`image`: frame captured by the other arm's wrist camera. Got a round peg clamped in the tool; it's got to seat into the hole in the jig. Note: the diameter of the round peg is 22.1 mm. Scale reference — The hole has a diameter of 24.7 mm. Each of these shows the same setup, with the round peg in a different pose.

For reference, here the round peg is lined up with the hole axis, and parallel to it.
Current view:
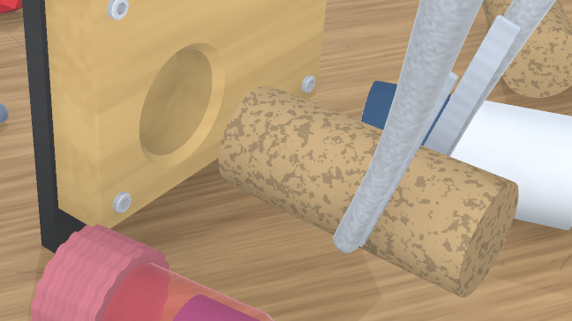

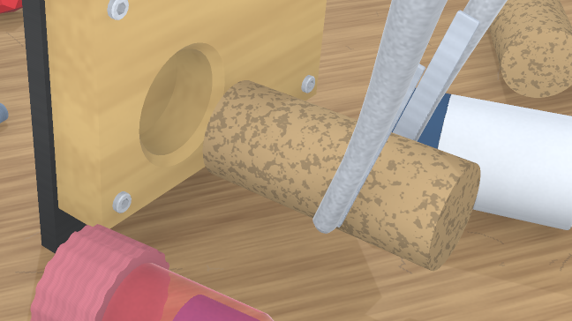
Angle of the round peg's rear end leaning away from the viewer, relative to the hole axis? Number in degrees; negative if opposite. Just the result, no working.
2

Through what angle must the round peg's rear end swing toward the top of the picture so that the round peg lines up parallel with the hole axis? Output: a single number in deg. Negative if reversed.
-2
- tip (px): (232, 128)
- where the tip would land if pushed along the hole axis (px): (202, 114)

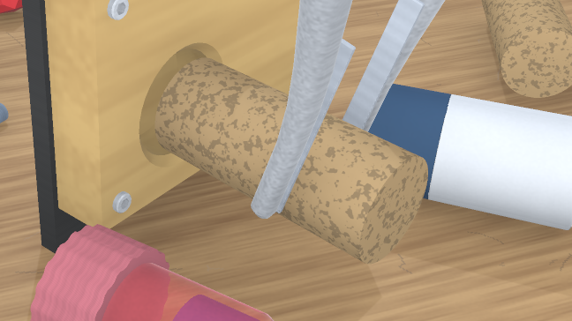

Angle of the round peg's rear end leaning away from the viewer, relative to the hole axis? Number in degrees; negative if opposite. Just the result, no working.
-2

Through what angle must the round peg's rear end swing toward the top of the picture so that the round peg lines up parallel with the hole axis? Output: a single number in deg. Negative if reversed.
3
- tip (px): (190, 105)
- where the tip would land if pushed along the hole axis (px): (185, 103)

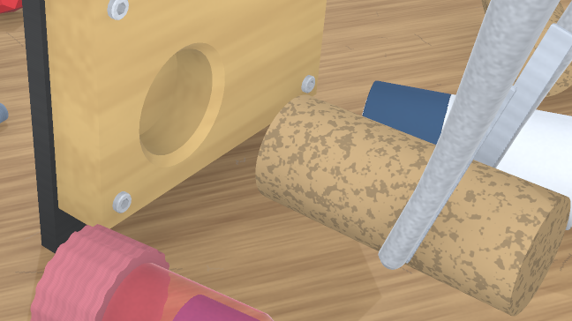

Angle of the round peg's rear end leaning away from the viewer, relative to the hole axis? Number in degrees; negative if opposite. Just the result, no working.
0

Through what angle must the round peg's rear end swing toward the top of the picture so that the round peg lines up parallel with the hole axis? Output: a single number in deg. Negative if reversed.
0
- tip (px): (288, 146)
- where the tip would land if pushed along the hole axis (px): (184, 101)

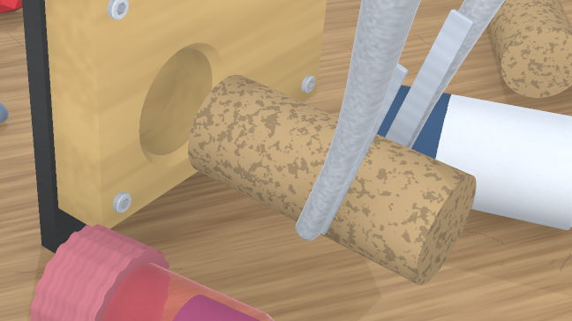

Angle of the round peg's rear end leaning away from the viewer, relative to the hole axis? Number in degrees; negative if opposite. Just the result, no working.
2

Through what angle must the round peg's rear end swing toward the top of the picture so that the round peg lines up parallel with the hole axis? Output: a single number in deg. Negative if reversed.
1
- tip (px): (221, 123)
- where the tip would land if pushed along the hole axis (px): (182, 106)

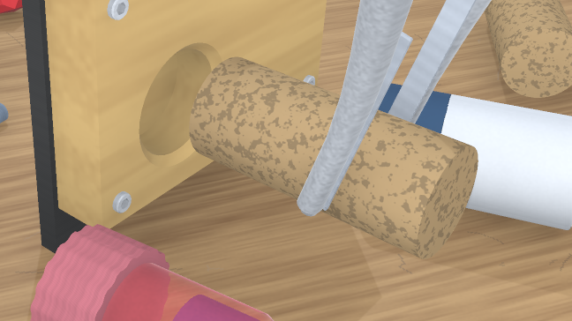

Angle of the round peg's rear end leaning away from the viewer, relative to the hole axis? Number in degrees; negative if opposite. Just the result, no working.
0

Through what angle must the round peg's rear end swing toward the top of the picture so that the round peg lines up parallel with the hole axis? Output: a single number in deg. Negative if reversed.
0
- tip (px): (222, 106)
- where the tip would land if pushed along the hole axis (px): (188, 91)

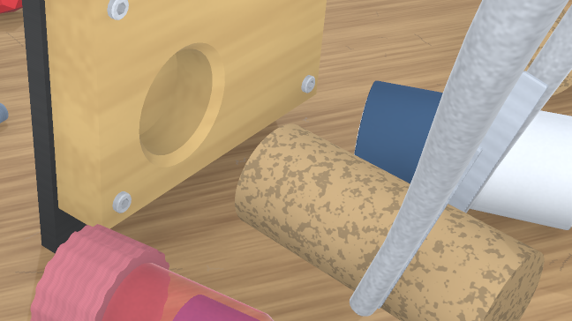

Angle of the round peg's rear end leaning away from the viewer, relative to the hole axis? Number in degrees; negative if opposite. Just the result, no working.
-2

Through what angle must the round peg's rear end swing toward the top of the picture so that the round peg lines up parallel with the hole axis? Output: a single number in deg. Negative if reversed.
4
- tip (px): (271, 174)
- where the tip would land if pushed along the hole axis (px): (170, 127)

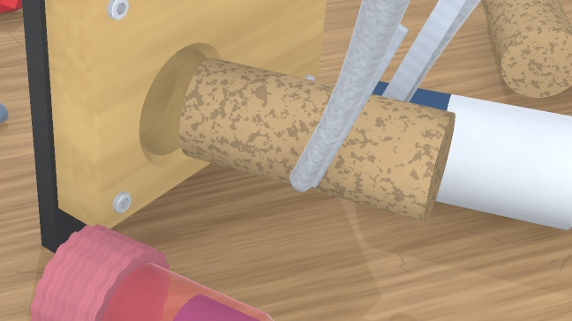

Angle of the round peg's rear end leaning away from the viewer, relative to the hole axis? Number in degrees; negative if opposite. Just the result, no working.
12

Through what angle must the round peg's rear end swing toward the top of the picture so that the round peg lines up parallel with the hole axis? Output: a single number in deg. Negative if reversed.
-9
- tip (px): (201, 107)
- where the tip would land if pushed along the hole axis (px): (190, 102)
